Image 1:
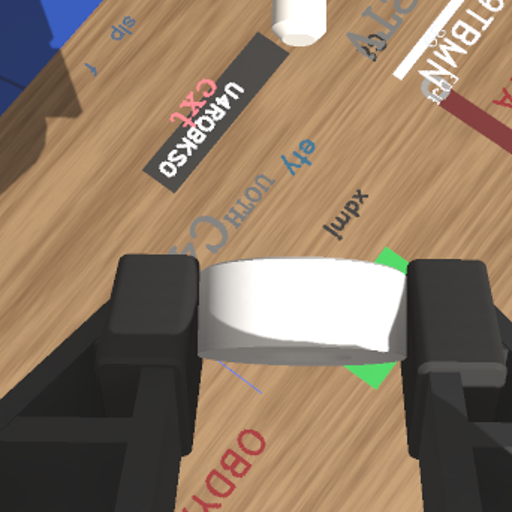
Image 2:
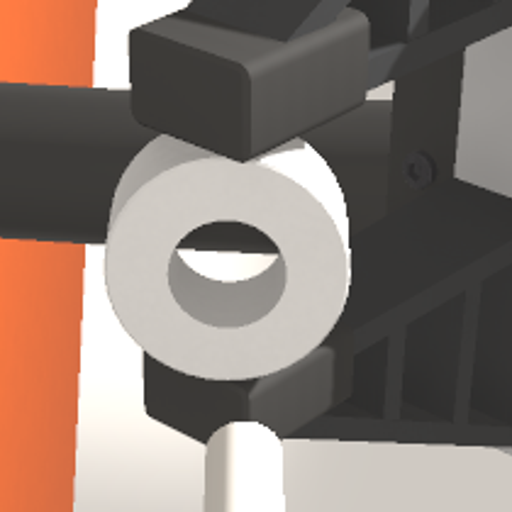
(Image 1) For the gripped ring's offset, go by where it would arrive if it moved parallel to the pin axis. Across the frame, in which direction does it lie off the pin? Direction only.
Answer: right
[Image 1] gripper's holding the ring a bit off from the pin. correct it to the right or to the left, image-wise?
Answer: to the left
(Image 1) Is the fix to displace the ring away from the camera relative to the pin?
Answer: No
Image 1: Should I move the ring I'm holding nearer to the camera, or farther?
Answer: I should move it nearer.
